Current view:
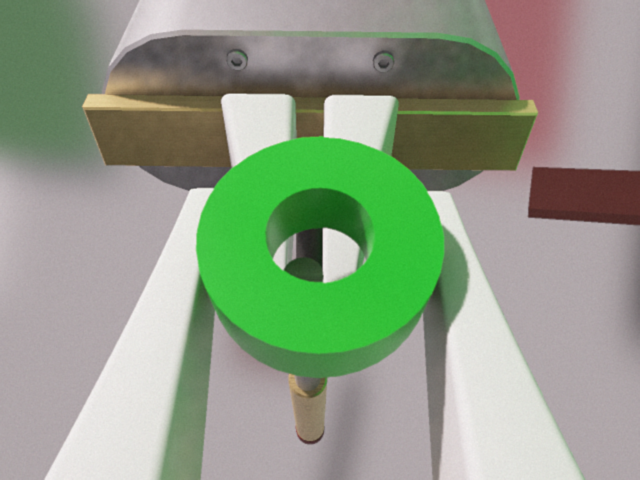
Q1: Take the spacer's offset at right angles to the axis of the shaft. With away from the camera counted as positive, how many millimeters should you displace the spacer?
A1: 1.0 mm

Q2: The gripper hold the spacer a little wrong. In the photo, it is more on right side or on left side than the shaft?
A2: Right side

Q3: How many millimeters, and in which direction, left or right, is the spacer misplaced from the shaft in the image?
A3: 2.7 mm, right
